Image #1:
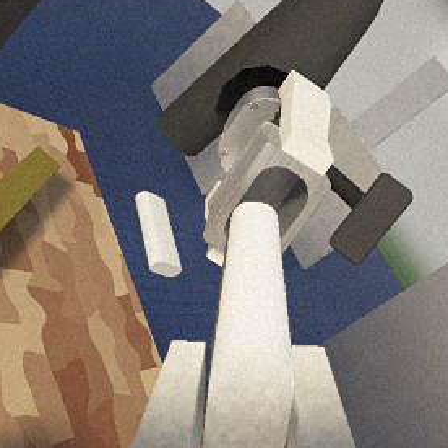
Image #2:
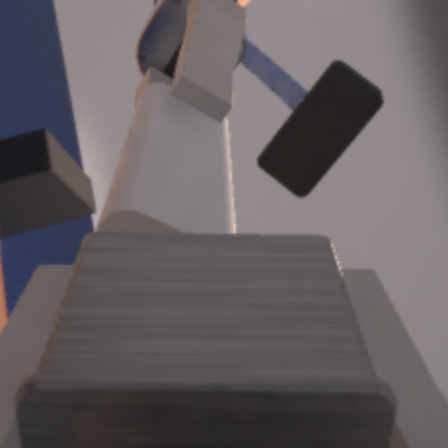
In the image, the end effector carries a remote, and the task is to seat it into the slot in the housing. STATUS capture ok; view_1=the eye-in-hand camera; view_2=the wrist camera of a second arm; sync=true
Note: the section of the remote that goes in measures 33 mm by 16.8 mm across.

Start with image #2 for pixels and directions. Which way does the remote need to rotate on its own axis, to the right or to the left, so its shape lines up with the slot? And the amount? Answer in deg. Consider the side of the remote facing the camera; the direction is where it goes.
left, 27°
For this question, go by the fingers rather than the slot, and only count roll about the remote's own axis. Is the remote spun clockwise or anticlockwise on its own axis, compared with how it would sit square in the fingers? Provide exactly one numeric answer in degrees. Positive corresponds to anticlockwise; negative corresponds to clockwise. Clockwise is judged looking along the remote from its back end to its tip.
-4
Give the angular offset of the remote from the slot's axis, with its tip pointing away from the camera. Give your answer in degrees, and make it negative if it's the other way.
0
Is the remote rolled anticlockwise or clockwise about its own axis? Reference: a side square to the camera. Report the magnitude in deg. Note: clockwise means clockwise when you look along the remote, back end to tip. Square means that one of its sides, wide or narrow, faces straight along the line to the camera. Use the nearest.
anticlockwise, 21°
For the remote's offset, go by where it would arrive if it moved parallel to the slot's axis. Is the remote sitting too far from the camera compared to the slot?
Yes
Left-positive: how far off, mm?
9.0 mm
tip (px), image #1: (251,244)
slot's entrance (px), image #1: (265,212)
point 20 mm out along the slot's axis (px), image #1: (266,232)
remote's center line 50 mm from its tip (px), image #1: (249,319)
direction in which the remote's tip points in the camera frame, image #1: [0.00, -0.31, 0.95]
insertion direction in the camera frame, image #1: [0.00, -0.31, 0.95]
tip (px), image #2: (165,260)
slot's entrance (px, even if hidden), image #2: (206,300)
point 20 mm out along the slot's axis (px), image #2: (206,244)
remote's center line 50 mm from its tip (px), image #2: (176,162)
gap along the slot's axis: 14.0 mm
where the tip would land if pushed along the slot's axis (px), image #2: (160,302)
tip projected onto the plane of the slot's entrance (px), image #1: (251,229)
